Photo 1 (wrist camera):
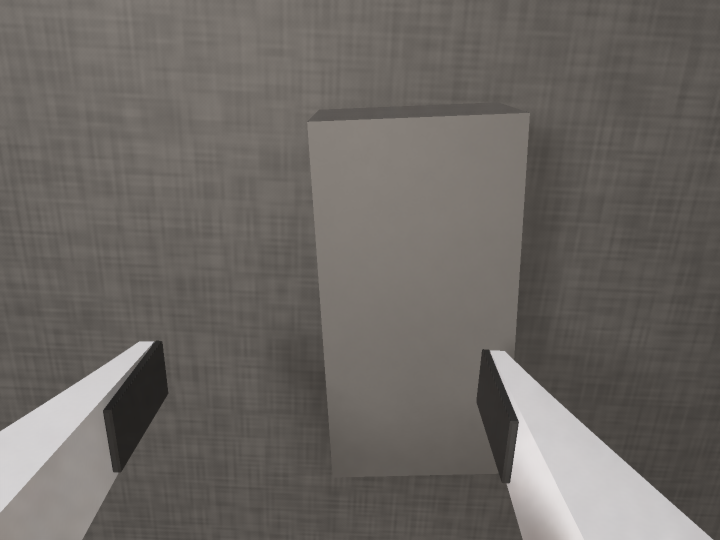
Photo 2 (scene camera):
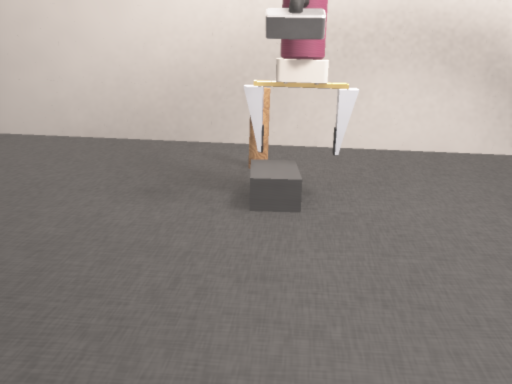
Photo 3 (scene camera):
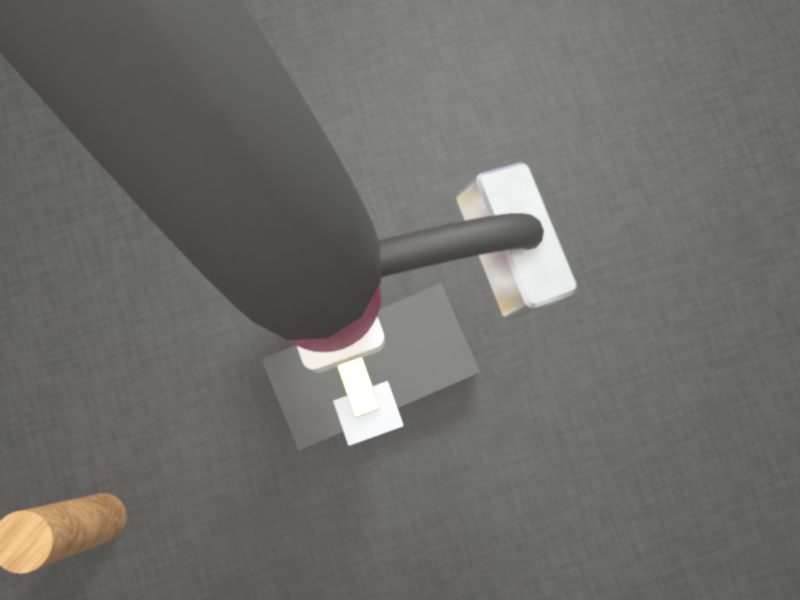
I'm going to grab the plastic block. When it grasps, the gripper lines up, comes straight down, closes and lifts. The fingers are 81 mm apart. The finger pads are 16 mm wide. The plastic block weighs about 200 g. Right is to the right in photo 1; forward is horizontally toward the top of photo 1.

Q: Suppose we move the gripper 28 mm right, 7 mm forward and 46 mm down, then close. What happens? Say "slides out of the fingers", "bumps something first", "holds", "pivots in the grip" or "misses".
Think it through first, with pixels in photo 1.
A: Open fingertips: (294, 278) and (540, 284)
Their height above the table: 9 mm
Way in: clear.
The fingers overlap it by 28 mm from their tips.
Width at the pads: 55 mm
Once gripped, the pads press on it head-on.
Weight: about 200 g
Center of mass: (413, 293), 1 mm horizontally from the middle of where it's gripped
The pads can hold that.
Answer: holds

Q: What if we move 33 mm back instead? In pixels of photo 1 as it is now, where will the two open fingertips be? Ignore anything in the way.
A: (180, 470) and (469, 478)

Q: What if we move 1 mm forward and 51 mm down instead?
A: (215, 287) and (451, 293)

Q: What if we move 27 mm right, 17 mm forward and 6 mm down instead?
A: (270, 299) and (585, 307)

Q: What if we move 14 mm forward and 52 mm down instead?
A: (212, 250) and (453, 257)

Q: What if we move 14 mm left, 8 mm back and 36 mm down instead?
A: (163, 329) and (412, 336)
